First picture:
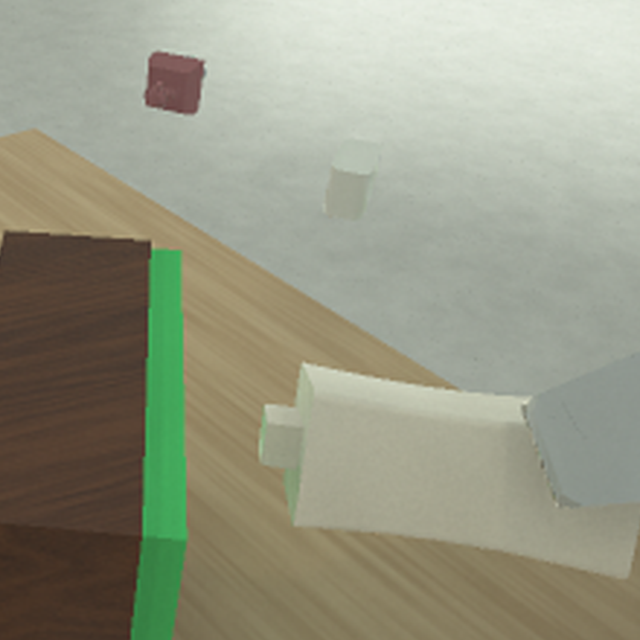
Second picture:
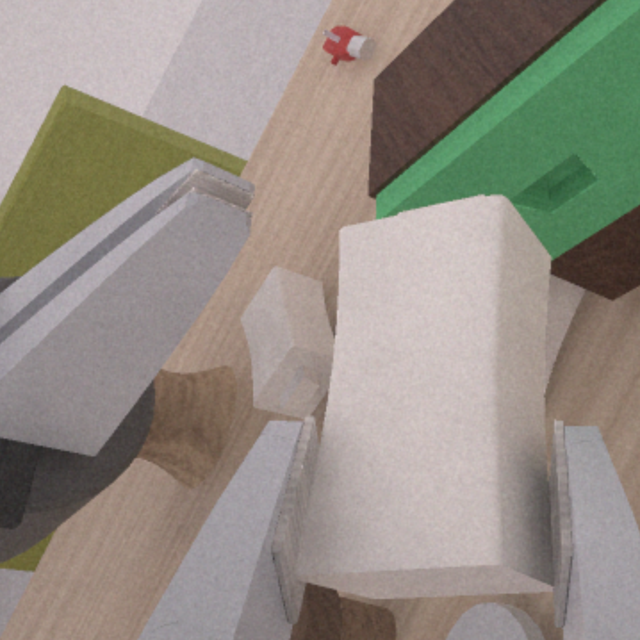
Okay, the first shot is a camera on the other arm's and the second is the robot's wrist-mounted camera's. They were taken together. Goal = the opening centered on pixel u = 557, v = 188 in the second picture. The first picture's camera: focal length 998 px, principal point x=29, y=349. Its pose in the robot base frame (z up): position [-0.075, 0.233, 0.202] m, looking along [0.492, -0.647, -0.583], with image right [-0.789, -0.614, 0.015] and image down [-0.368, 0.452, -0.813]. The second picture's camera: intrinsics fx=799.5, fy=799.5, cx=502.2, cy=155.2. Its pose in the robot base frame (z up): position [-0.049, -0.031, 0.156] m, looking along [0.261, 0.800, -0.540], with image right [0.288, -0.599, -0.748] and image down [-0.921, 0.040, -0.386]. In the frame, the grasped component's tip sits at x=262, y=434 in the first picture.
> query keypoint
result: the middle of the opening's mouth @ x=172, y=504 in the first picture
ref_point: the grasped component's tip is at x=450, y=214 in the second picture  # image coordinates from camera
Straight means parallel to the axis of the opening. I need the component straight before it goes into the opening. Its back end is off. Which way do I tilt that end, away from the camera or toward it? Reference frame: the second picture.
Toward the camera.
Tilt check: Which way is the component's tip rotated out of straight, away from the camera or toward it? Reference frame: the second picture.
The tip is rotated 4° toward the camera.
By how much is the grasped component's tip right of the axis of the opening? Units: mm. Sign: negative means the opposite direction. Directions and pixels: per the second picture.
-21
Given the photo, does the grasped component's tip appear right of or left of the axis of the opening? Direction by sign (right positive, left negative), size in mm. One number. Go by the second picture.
-21
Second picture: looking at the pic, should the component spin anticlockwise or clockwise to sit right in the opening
anticlockwise
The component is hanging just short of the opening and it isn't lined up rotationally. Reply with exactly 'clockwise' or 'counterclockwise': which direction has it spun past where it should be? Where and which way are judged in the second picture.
clockwise
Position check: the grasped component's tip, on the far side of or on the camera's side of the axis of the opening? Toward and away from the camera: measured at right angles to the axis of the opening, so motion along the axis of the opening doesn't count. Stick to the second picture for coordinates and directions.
camera's side
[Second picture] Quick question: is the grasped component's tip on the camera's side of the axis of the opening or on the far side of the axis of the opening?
camera's side
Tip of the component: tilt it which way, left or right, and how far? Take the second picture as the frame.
5° to the left
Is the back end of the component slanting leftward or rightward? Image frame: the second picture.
It slants leftward.
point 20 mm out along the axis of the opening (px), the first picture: x=270, y=513
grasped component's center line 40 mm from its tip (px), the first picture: x=487, y=467
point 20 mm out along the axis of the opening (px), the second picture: x=568, y=271
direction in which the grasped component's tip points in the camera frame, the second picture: [0.01, -0.81, 0.58]
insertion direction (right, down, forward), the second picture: [-0.07, -0.77, 0.64]
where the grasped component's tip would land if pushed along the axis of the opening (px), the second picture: x=448, y=154
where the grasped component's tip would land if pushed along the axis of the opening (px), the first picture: x=186, y=427
